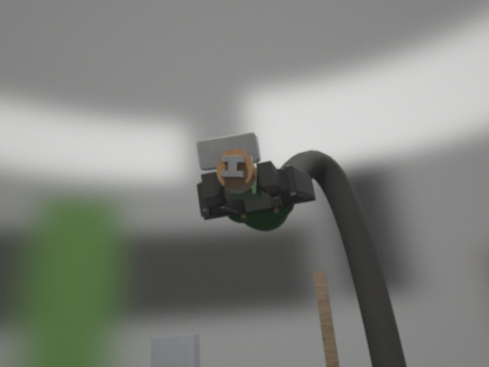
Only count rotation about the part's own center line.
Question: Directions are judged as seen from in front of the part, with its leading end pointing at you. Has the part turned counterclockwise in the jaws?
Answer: no
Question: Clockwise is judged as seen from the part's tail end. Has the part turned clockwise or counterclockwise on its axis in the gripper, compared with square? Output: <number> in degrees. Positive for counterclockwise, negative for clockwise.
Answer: 12.1
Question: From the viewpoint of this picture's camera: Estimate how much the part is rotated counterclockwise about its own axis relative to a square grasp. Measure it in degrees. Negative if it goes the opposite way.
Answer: -12.1
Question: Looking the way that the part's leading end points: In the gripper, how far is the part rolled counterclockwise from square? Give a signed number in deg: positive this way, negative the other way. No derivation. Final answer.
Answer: 12.1
